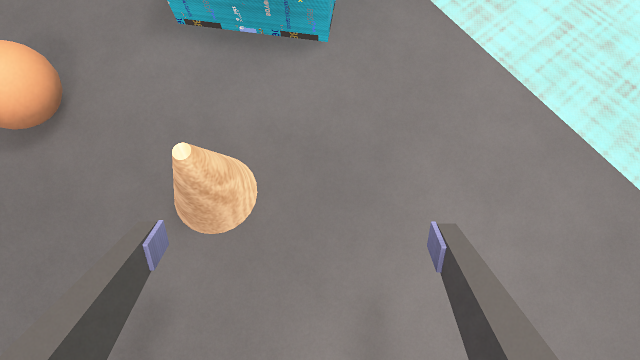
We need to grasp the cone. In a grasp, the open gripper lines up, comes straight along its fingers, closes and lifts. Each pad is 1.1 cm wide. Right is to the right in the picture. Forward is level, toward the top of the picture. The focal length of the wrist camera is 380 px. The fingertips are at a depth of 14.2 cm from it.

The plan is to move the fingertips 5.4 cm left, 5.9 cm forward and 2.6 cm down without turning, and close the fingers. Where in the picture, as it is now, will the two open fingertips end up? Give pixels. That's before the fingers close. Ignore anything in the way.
(94, 127) and (292, 128)

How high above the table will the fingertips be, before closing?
4.3 cm

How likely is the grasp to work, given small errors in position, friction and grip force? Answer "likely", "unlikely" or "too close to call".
likely

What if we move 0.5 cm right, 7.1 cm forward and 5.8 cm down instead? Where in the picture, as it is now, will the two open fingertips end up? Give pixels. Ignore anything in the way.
(230, 135) and (398, 135)

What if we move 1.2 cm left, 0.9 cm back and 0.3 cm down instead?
(134, 258) and (397, 260)
